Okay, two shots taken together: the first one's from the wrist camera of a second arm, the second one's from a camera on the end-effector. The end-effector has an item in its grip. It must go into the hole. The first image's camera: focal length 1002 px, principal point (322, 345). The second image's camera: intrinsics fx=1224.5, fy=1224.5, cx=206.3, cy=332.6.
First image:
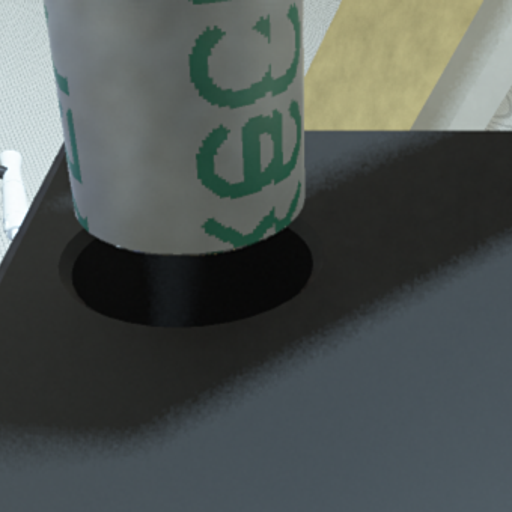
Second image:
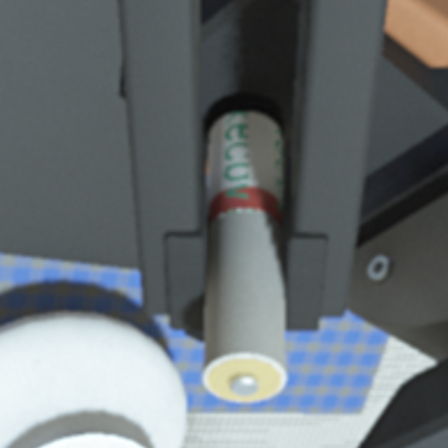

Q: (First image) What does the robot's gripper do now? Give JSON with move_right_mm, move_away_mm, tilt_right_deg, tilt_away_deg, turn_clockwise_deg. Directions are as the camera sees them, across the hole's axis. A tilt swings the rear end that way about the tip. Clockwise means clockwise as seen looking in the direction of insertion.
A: {"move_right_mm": -0.1, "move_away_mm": 0.2, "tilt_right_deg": 0, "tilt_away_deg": 0, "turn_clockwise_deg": 0}
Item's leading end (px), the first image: (191, 205)
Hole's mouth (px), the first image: (192, 254)
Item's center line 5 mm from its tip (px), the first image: (183, 101)
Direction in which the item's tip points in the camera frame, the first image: [0.00, 0.82, 0.57]
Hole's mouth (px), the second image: (243, 123)
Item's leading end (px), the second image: (245, 136)
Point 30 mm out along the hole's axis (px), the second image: (242, 279)
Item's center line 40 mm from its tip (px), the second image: (244, 355)
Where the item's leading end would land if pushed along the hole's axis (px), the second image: (245, 123)
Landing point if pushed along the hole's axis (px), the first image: (195, 256)
